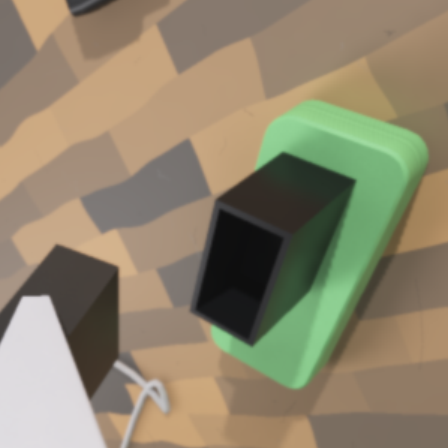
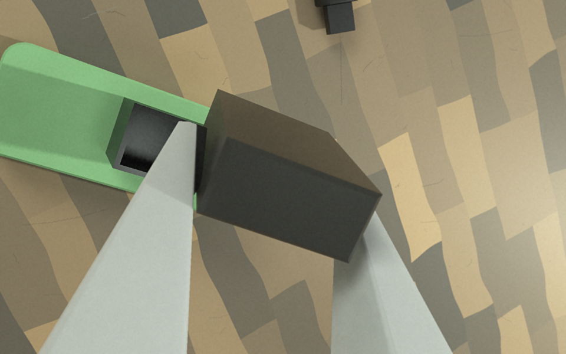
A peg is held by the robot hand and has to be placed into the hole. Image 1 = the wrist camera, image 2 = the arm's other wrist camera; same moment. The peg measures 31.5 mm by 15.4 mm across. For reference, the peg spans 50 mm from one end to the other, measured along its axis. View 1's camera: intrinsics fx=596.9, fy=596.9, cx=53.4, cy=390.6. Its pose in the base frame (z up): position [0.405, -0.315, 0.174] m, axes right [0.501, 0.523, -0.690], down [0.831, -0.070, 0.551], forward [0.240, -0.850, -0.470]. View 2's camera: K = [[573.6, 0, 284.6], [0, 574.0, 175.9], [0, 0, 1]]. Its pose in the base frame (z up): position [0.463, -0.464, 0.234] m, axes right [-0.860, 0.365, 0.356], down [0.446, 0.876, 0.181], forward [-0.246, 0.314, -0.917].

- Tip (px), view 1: (92,301)
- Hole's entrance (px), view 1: (234,277)
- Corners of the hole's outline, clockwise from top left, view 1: (219,208), (284,237), (248,340), (194,310)
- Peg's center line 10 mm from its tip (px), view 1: (70,331)
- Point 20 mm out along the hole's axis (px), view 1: (191,314)
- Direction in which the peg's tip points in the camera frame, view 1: [0.52, -0.74, 0.43]
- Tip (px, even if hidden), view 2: (262,136)
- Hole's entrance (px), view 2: (180,153)
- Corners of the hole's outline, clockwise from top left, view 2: (138,109), (237,143), (219,194), (119,164)
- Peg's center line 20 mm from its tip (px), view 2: (272,158)
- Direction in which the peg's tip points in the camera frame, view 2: [-0.14, -0.32, 0.94]
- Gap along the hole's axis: 43 mm
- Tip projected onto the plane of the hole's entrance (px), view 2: (222,121)
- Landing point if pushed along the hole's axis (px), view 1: (197,225)
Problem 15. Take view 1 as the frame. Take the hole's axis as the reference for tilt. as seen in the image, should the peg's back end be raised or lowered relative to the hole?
it should be raised.
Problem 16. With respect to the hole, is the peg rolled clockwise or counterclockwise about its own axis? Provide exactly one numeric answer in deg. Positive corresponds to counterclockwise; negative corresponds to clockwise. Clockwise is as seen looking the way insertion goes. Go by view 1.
0
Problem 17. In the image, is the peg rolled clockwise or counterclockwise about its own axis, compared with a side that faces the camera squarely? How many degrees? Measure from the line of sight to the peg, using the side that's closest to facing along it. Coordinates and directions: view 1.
25° counterclockwise
